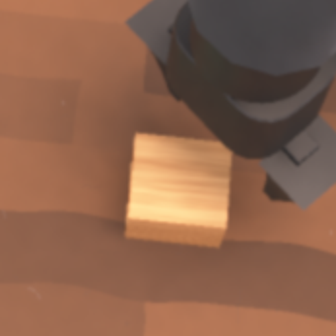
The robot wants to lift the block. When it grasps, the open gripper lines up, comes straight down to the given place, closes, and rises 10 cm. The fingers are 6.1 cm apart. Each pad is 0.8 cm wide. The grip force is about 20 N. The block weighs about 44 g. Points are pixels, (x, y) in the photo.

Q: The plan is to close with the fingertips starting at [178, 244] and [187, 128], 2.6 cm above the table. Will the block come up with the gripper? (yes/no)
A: yes
